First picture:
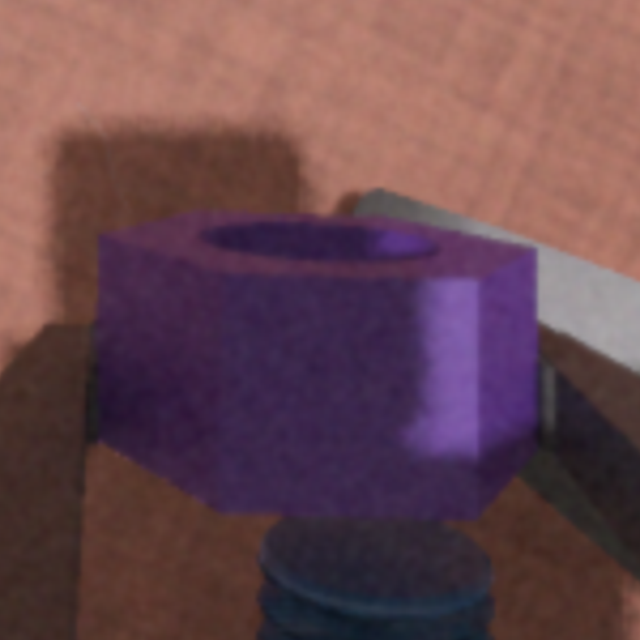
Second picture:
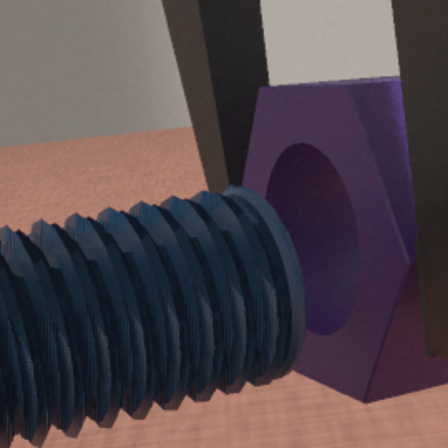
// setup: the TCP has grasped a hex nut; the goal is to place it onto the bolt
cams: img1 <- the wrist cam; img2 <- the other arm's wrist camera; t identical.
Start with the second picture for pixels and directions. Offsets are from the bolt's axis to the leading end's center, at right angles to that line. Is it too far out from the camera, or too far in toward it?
Too far out from the camera, 5.9 mm.

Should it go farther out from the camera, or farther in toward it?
Farther in toward the camera, 5.9 mm.

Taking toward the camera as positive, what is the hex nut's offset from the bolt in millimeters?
-5.9 mm

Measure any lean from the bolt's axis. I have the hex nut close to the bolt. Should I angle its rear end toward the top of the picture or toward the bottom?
Top

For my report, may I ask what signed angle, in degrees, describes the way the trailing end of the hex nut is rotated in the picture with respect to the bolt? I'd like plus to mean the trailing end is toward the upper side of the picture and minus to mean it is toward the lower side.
-2°

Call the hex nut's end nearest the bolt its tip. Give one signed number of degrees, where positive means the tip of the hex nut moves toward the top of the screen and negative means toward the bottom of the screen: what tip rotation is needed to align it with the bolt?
-2

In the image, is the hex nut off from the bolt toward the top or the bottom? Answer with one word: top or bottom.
top
